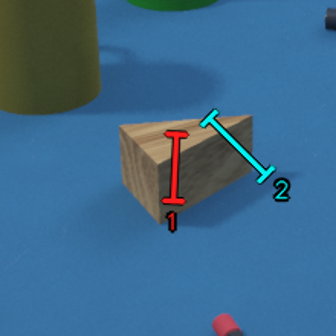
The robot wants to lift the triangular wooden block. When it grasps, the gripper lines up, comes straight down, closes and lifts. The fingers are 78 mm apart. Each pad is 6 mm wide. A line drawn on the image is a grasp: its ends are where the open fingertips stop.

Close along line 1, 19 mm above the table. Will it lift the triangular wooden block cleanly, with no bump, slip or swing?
Yes
